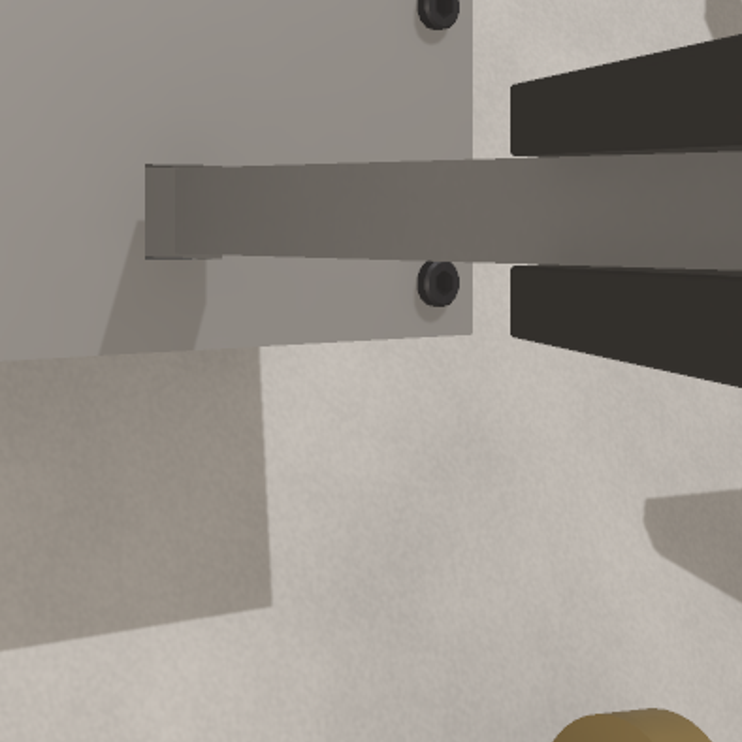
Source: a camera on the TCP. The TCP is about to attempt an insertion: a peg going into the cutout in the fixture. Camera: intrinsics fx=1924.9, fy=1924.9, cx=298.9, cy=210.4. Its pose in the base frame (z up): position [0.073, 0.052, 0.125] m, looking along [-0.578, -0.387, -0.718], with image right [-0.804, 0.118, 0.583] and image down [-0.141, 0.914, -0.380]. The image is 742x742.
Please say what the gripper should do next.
It's lined up and straight, so push it straight in.
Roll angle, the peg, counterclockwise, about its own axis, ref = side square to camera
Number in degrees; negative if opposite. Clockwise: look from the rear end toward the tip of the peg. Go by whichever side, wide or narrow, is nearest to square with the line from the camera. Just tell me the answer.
0
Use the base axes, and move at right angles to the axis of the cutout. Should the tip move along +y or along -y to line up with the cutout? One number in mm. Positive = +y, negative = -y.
0
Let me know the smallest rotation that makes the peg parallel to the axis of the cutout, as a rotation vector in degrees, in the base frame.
[0, 0, 0]
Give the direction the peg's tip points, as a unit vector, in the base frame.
[0.06, -0.38, -0.93]
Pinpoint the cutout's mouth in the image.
(184, 212)
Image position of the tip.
(209, 210)
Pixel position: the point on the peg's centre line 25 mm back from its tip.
(395, 210)
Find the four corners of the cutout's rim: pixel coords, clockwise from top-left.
(145, 164), (222, 165), (222, 258), (145, 260)
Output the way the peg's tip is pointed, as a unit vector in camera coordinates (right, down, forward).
[-0.63, 0.00, 0.78]
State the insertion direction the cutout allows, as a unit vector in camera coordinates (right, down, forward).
[-0.63, 0.00, 0.78]
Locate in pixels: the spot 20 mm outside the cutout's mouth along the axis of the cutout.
(324, 212)
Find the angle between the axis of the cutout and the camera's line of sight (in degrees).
36
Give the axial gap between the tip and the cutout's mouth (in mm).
4
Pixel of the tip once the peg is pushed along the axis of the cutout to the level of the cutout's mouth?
(186, 210)
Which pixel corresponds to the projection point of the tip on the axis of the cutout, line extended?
(208, 212)
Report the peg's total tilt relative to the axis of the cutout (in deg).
0
